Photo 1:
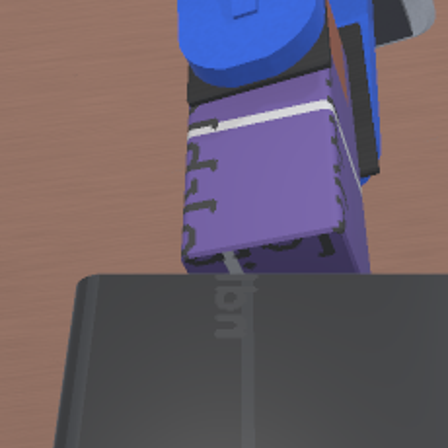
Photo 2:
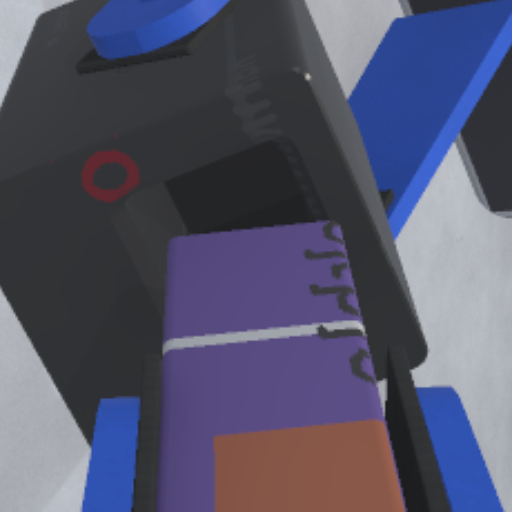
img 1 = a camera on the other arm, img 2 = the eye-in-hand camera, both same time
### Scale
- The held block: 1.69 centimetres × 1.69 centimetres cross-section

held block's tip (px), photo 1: [281, 291]
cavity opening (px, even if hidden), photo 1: [315, 357]
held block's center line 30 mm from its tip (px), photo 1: [274, 91]
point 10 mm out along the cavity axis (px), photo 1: [310, 274]
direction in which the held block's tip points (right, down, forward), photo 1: [0.00, 0.71, -0.70]
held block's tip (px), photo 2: [261, 301]
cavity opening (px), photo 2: [232, 244]
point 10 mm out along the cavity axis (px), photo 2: [235, 299]
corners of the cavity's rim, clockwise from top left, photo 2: [120, 205], [278, 143], [341, 281], [188, 339]
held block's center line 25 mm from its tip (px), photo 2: [278, 486]
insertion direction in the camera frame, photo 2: [-0.03, -0.30, 0.95]
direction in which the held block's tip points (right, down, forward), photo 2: [-0.03, -0.30, 0.95]
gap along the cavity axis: 6.9 mm
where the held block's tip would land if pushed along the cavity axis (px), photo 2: [257, 263]
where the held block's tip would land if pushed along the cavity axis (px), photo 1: [283, 348]

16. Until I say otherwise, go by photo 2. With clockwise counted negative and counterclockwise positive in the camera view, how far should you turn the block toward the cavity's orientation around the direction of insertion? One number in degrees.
+17°

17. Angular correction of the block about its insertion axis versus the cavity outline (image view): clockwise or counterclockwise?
counterclockwise

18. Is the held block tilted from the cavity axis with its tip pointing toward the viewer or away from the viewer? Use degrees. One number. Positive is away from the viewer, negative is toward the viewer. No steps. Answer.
0

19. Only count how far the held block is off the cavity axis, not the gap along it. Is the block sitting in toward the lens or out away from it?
out

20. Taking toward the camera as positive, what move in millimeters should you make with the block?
2.6 mm

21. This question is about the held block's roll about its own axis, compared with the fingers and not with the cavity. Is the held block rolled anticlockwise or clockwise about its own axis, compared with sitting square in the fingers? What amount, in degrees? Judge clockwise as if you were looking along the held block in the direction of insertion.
anticlockwise, 5 degrees
